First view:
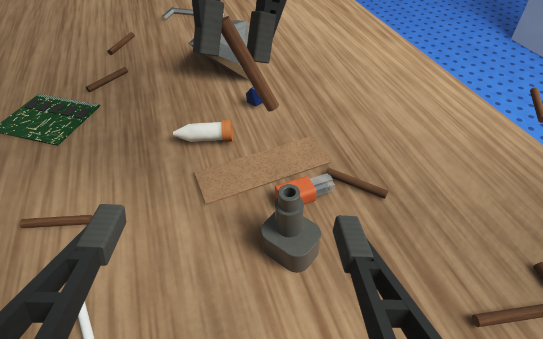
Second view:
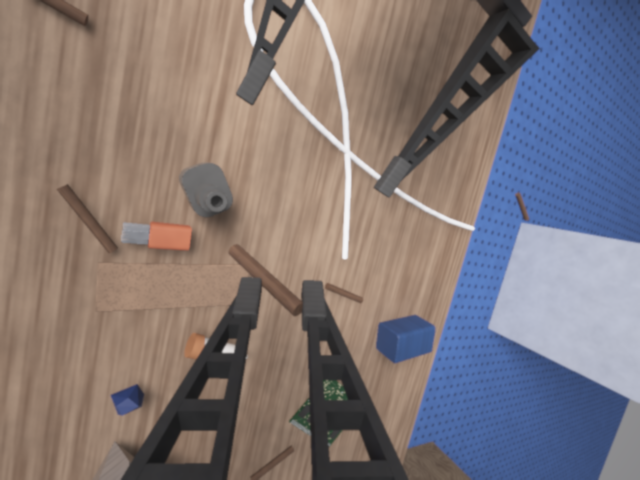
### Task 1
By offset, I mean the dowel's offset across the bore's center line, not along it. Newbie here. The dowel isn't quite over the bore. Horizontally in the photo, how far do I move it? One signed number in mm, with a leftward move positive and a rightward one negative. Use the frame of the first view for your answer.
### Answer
-7.1 mm
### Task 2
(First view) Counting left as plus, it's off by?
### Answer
7.1 mm
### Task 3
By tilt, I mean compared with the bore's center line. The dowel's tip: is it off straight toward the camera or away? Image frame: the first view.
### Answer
Toward, by 7°.
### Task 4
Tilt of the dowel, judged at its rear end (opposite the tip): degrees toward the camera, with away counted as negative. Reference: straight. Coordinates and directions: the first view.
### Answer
-7°
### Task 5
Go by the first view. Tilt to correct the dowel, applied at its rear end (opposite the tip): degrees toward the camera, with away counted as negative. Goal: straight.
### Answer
7°
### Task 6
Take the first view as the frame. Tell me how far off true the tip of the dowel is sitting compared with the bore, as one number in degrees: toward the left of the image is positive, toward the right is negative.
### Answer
-25°
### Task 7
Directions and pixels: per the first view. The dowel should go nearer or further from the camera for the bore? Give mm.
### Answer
Nearer, 15.2 mm.
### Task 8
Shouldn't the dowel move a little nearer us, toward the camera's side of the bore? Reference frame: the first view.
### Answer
Yes
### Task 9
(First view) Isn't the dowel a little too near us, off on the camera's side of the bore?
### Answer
No
